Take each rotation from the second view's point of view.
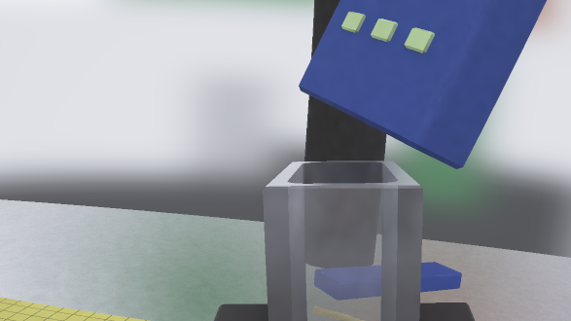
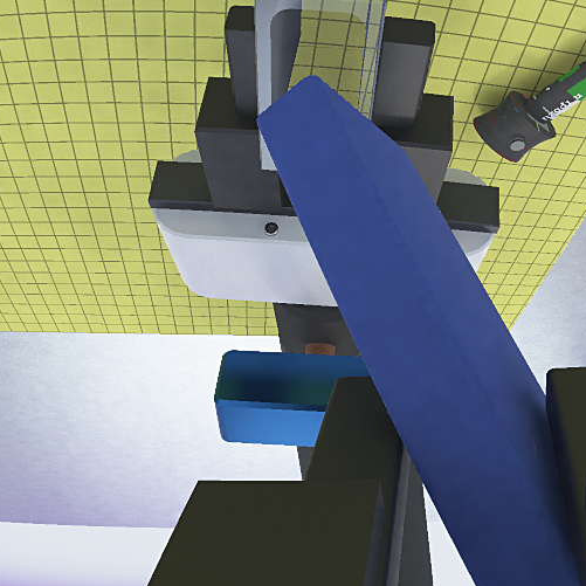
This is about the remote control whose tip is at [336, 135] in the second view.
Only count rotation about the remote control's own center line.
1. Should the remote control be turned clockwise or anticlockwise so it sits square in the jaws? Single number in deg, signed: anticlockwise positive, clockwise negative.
-23
